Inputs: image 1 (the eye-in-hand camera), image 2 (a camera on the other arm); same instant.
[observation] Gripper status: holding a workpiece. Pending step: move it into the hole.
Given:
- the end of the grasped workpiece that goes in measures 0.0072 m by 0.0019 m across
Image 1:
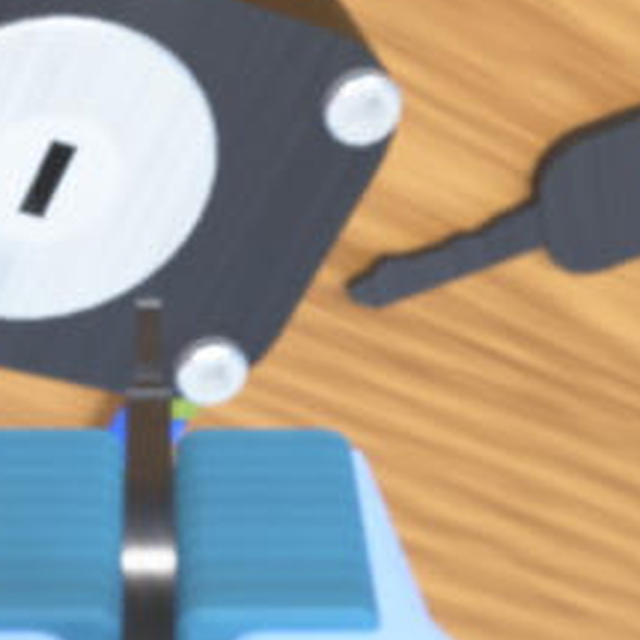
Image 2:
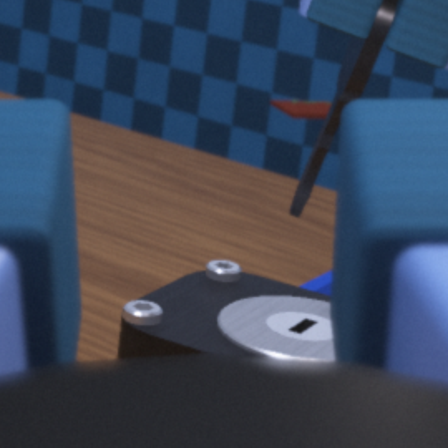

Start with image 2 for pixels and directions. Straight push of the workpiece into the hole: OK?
No. Swing the workpiece's back end 14 degrees to the left and 8 degrees away from the viewer, pivoting on its leading end. Roll it 25 degrees clockwise, as seen from its back end. Move the workpiece 4 mm to the right. Then slide it straight in.
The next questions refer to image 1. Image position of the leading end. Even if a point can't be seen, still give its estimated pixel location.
[148, 311]
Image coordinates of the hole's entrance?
[47, 179]
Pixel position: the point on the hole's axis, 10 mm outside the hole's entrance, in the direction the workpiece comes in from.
[71, 245]
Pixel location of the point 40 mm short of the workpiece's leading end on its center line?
[148, 628]
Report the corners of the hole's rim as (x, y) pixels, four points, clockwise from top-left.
[51, 138], [79, 145], [43, 219], [15, 212]
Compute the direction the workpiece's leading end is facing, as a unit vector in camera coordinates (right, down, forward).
[0.00, -0.50, 0.86]
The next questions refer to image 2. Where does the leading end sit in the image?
[294, 213]
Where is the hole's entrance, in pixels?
[303, 326]
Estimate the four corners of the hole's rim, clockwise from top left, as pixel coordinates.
[287, 330], [305, 318], [318, 322], [300, 334]
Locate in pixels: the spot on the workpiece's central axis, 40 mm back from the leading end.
[379, 8]
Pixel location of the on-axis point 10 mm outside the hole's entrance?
[310, 272]
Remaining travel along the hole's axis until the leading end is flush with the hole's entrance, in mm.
20 mm
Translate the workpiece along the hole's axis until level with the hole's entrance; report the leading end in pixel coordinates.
[280, 323]
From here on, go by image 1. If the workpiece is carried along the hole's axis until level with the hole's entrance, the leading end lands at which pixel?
[92, 171]
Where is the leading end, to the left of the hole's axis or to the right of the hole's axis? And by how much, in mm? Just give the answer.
Right, 4 mm
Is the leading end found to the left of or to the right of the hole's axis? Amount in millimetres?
Right, 4 mm
